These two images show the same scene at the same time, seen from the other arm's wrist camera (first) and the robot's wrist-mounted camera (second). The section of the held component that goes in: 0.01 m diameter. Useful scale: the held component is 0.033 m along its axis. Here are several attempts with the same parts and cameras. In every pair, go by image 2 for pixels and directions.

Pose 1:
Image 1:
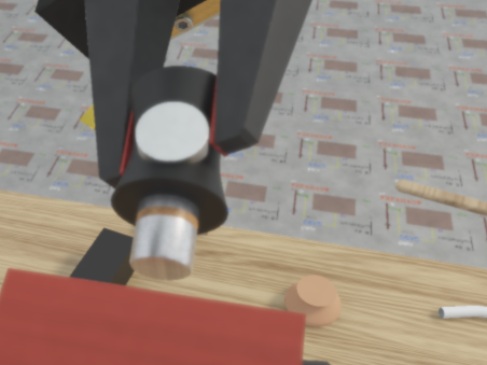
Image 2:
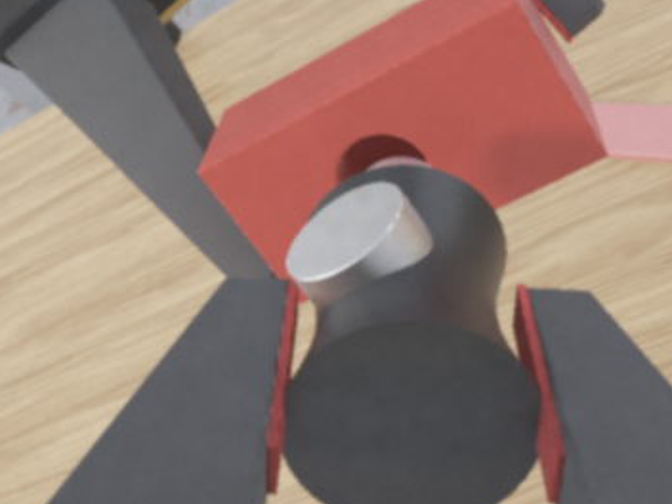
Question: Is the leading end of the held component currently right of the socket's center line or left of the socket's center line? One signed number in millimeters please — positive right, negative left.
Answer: 2.0
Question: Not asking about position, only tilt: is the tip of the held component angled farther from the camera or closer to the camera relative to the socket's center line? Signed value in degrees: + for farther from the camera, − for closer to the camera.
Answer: 2
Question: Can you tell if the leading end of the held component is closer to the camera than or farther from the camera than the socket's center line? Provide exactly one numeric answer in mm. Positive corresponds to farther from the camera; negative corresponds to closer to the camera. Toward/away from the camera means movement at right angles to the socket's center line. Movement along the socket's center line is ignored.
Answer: -2.0
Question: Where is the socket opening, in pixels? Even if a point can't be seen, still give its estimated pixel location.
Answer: (384, 176)
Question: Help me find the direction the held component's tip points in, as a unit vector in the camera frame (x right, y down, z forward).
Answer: [0.01, -0.37, 0.93]

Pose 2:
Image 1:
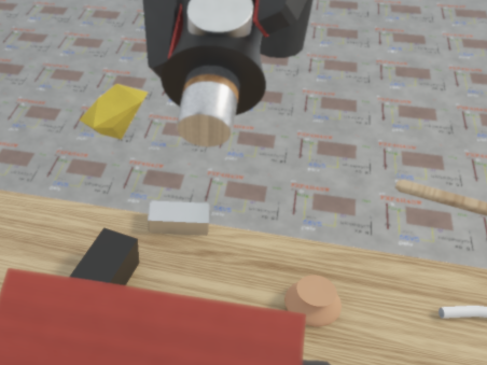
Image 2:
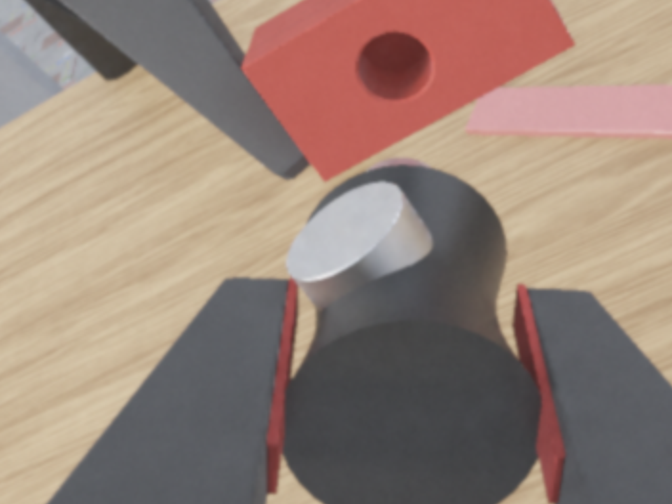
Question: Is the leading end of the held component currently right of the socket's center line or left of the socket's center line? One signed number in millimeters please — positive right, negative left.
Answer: 0.0
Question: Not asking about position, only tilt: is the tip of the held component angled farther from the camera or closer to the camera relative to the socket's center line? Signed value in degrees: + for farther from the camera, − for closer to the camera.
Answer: 0
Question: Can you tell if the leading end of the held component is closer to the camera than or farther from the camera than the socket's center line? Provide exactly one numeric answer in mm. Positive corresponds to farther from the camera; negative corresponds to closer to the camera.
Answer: 0.0
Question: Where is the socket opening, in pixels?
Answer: (395, 67)
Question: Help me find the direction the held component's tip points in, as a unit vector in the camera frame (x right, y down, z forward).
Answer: [0.01, -0.37, 0.93]

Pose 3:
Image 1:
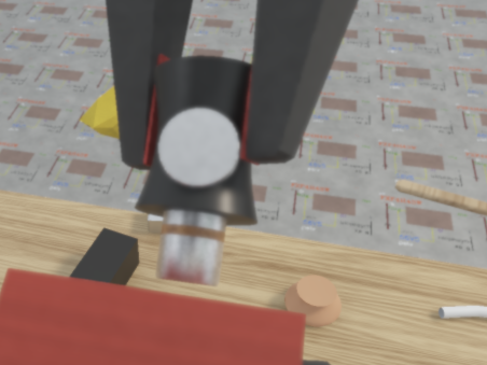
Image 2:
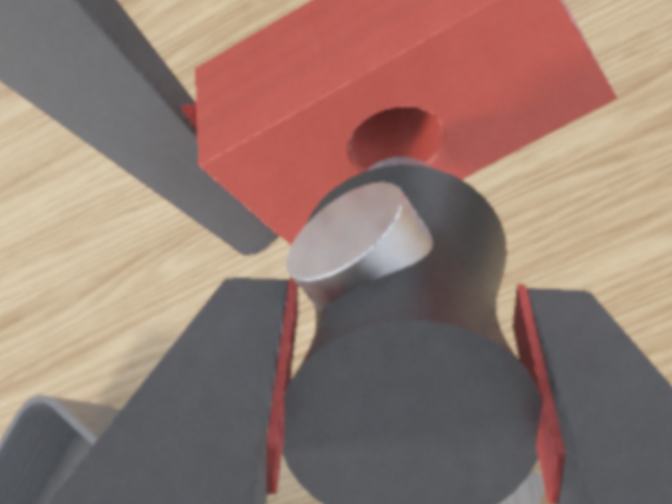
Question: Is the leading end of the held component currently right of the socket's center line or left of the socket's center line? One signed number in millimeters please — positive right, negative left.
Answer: -1.1
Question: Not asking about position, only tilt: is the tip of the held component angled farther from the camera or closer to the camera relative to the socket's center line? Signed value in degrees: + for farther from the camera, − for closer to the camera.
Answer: 20
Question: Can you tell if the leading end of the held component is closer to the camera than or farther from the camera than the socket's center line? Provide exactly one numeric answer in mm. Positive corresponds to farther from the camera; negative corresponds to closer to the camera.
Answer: 1.4
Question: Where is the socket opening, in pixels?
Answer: (397, 144)
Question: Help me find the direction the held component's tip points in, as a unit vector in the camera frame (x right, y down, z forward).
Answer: [0.01, -0.37, 0.93]

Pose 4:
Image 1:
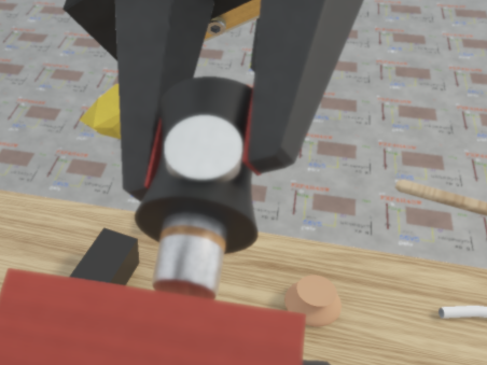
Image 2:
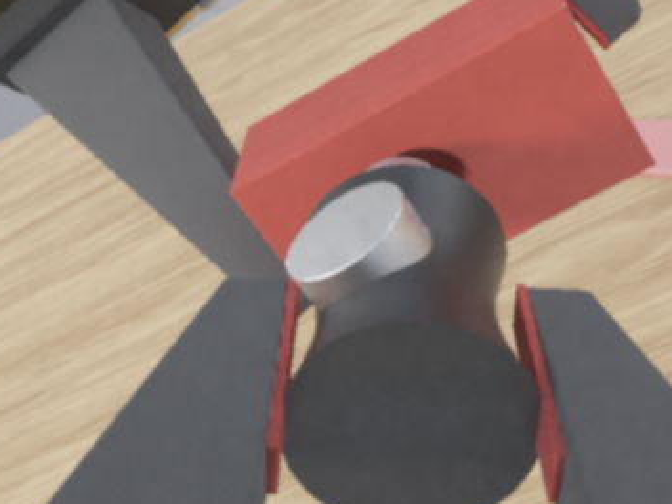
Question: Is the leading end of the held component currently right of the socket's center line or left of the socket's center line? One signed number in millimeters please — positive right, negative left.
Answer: -2.6
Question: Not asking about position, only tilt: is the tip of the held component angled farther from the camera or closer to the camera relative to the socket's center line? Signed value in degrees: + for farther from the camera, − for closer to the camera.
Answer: 0
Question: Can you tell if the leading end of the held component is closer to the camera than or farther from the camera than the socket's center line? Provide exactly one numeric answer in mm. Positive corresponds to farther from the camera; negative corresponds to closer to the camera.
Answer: -1.5
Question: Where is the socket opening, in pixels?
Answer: (425, 191)
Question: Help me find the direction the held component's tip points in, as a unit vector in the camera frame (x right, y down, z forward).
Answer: [0.01, -0.37, 0.93]
